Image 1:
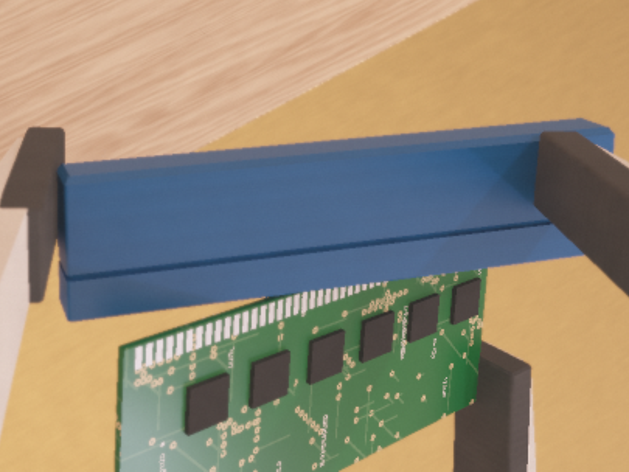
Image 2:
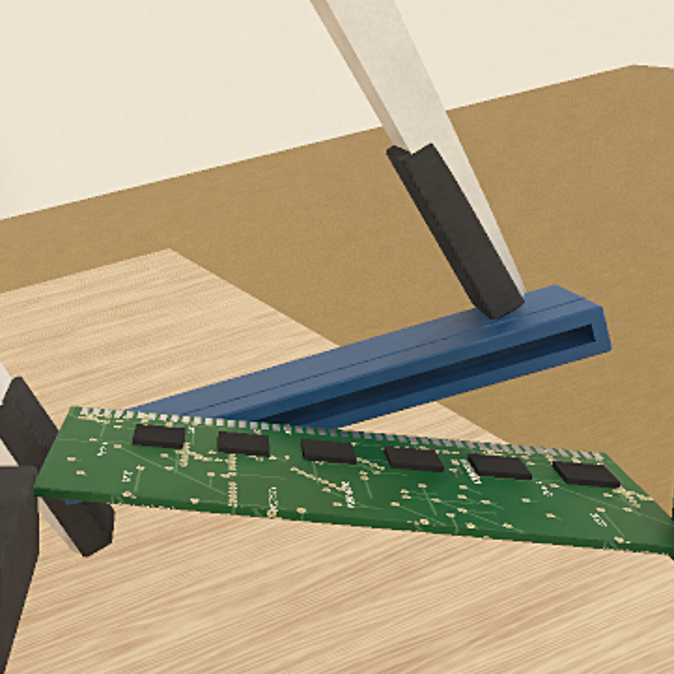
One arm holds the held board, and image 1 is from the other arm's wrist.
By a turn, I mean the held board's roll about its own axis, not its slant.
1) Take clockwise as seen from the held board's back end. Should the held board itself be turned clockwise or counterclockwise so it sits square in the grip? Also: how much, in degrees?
counterclockwise, 4°

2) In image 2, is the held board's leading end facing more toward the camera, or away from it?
away
